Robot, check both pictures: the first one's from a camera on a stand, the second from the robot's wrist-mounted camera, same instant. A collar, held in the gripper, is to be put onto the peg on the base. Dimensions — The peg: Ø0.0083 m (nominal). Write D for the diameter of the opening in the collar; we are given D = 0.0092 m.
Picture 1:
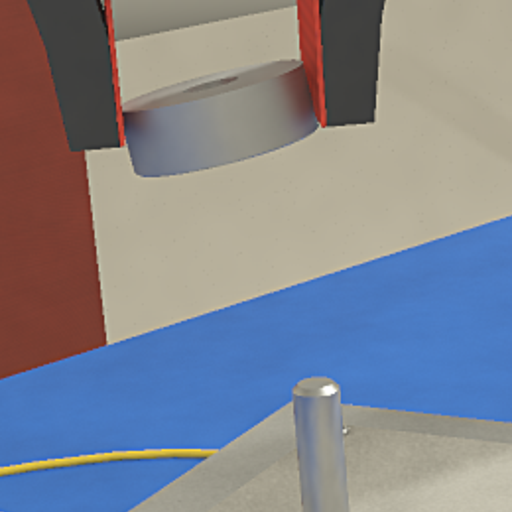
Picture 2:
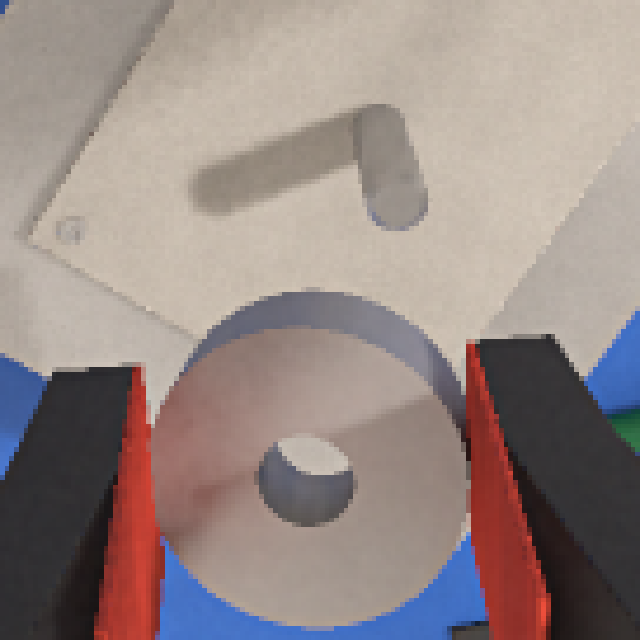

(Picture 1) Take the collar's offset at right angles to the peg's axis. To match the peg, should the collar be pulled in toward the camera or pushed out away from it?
Pushed out
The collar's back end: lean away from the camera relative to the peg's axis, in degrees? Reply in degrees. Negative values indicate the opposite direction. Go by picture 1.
3
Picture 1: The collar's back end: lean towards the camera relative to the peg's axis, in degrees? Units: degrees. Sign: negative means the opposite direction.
-3
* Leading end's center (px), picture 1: (227, 149)
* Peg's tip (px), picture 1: (315, 382)
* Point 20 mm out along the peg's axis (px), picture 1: (306, 271)
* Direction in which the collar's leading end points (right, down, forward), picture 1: [0.24, 0.94, 0.24]
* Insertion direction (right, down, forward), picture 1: [0.07, 0.96, 0.28]
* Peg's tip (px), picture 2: (398, 203)
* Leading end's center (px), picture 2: (320, 433)
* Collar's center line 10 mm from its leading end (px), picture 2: (306, 478)
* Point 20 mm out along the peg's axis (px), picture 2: (413, 260)
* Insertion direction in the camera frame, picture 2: [-0.04, -0.29, 0.96]
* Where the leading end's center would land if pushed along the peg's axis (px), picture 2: (308, 270)
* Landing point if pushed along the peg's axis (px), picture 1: (251, 407)
